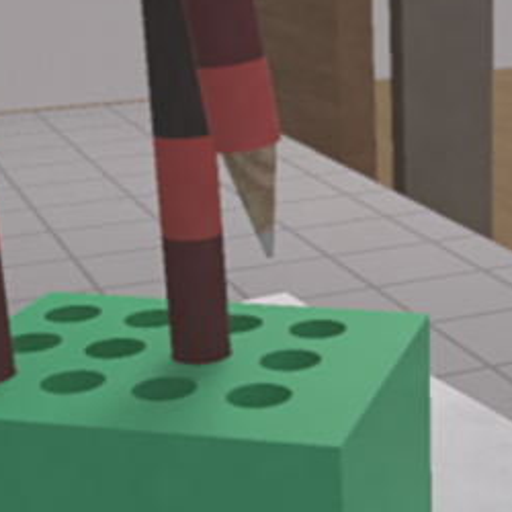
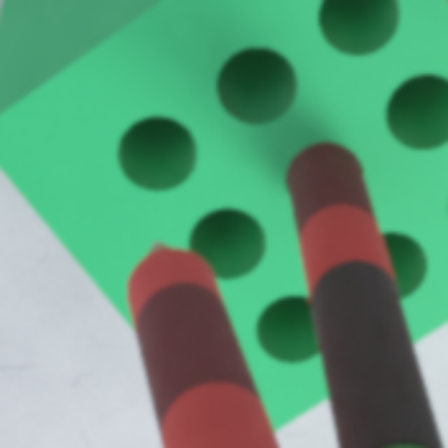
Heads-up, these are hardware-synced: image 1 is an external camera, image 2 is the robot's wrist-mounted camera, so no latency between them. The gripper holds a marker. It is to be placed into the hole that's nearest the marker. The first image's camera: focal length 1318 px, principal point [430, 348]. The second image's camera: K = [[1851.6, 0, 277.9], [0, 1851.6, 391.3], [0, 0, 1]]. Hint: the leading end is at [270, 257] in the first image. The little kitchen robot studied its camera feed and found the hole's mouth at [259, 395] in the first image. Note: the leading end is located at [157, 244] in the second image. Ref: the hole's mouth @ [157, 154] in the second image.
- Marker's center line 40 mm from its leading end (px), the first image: [223, 24]
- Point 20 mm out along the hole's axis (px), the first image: [252, 288]
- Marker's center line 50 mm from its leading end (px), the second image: [198, 375]
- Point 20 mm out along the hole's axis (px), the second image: [159, 205]
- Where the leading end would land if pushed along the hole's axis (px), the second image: [155, 178]
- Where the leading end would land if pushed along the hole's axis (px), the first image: [277, 390]
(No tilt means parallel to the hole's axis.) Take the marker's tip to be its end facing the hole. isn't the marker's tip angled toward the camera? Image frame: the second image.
no
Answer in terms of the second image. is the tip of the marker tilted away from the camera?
yes
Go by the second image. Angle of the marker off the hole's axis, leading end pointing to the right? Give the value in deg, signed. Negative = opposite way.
-4.9
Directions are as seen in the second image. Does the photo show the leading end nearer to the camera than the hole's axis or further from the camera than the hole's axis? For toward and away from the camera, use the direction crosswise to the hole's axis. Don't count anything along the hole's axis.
Further
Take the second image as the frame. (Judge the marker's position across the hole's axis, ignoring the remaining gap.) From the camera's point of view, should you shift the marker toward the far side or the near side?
The near side
